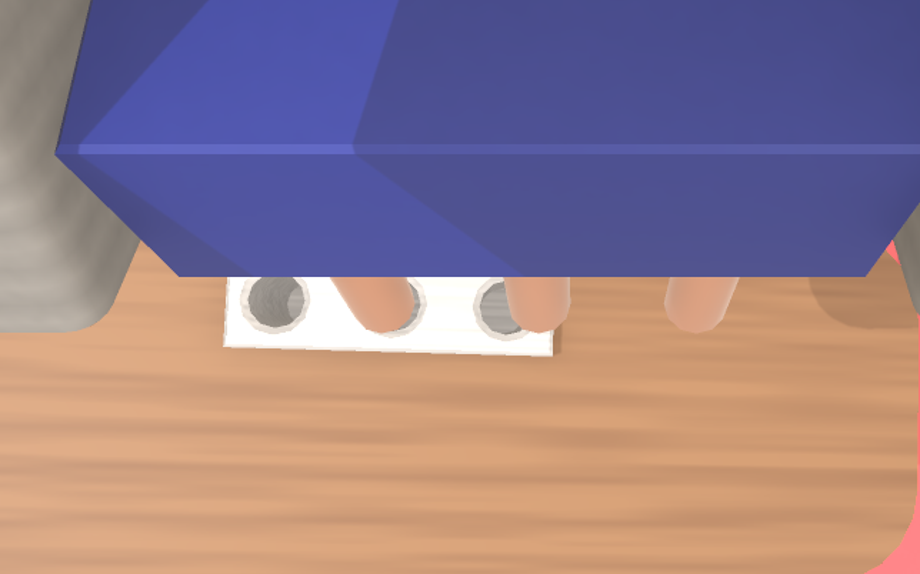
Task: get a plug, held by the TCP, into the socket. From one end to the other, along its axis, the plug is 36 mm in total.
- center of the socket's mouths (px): (392, 303)
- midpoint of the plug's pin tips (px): (539, 303)
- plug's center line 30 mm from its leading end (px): (516, 95)
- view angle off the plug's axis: 20°
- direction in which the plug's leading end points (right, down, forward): [0.00, 0.39, 0.92]

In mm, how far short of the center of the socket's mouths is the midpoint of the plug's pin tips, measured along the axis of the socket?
Unclear from nearly end-on: about 20 to 32 mm. A look from the side would help.
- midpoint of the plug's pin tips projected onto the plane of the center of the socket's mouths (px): (523, 310)

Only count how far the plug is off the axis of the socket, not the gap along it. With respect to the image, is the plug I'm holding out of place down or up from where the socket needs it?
down

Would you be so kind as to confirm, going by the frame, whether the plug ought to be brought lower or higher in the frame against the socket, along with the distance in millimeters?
Higher, 0.7 mm

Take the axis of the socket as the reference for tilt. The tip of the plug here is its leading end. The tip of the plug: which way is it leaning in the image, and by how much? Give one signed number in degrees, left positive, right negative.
-5°

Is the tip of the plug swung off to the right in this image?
Yes.

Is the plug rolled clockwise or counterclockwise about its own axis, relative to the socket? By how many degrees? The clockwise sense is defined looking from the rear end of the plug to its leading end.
counterclockwise, 1°

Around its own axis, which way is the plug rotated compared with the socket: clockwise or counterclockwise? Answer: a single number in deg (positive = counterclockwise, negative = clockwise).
1

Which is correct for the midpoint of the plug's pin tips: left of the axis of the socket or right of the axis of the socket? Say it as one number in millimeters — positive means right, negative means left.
13.7

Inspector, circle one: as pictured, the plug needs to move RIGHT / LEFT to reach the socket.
Left

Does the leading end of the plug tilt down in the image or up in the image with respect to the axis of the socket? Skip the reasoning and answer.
down
